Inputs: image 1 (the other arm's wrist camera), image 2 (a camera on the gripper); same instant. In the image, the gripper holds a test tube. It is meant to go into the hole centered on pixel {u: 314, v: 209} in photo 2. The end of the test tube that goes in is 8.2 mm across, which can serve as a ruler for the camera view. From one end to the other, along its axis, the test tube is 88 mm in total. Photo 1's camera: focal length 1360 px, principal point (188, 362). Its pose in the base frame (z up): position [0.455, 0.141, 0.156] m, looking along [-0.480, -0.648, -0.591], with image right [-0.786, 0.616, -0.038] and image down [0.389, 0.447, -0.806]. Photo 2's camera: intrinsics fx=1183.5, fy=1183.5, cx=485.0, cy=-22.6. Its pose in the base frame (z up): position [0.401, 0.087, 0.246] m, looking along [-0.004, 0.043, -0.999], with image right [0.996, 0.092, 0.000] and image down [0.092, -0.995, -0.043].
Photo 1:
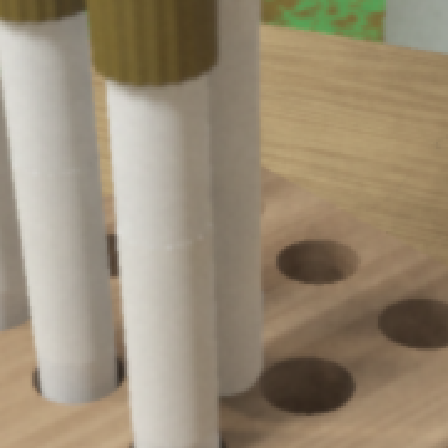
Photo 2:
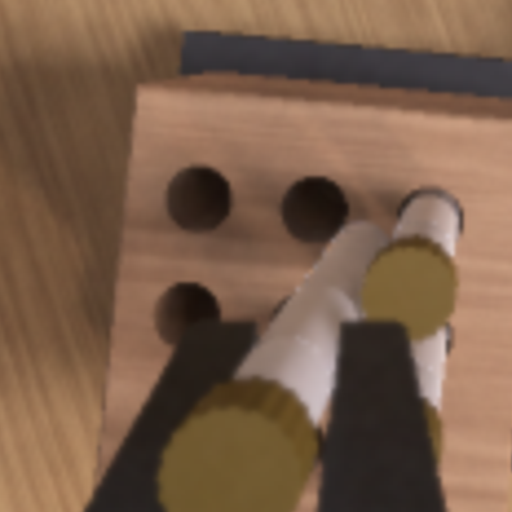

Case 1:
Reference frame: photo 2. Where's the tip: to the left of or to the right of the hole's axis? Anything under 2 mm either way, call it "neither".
right

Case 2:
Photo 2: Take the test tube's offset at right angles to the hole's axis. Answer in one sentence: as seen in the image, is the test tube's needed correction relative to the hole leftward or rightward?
Its needed correction is leftward.
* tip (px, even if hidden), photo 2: (361, 248)
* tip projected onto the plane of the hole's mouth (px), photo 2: (363, 244)
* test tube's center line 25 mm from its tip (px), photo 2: (340, 285)
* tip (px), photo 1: (222, 373)
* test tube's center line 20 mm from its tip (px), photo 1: (217, 202)

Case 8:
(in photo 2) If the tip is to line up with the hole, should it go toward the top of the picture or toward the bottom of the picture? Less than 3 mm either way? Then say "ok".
up

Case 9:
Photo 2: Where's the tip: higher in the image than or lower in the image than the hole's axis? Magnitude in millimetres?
5.2 mm lower
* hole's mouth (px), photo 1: (307, 385)
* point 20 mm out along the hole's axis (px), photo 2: (292, 233)
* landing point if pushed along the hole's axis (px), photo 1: (223, 394)
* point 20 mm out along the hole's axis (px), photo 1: (310, 218)
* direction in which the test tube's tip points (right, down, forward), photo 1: [0.04, 0.81, 0.59]

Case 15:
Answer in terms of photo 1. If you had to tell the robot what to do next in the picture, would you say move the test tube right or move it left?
I'd say move it right.
